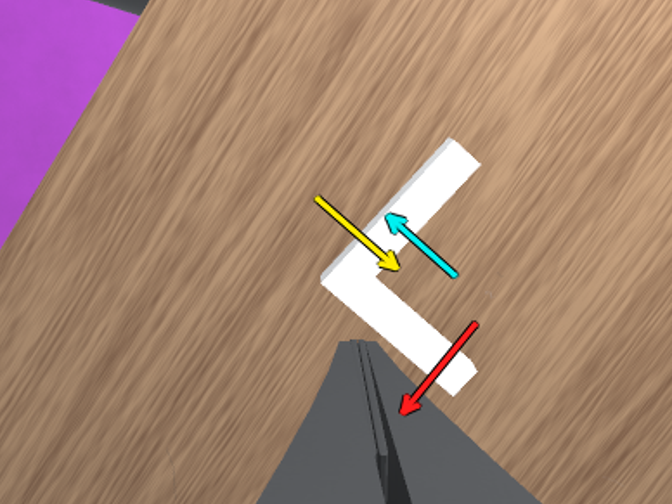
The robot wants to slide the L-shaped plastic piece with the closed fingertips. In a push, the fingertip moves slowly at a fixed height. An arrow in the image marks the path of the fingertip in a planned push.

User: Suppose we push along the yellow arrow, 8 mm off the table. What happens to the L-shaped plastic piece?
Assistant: It slides along with almost no turn.
